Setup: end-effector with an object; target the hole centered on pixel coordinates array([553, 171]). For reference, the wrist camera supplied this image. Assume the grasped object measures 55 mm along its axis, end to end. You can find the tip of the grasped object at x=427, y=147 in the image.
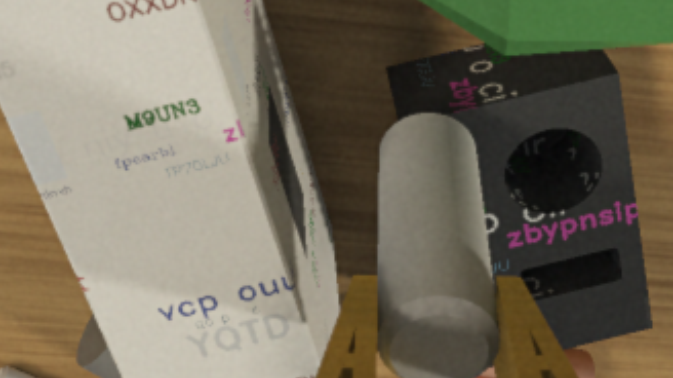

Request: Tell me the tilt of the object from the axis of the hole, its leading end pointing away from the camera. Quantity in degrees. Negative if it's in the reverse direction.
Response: -1
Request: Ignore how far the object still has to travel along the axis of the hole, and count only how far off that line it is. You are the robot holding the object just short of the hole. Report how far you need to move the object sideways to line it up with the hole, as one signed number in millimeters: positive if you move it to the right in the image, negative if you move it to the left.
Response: +23.1 mm
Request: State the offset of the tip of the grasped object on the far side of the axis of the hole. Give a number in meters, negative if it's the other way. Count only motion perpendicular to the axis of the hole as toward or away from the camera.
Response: -0.0211
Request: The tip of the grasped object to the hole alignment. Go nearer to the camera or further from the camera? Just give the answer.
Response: Further
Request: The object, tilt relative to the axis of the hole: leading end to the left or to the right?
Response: Right
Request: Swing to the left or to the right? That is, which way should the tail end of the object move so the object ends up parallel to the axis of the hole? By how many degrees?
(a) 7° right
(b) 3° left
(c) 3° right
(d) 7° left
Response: a
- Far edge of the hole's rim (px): x=566, y=209
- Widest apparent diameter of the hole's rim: 100 px
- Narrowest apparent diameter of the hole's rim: 82 px
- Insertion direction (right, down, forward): [-0.10, -0.40, 0.91]
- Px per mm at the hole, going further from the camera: 3.8
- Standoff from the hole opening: 0.0071 m
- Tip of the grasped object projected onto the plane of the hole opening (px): x=422, y=129
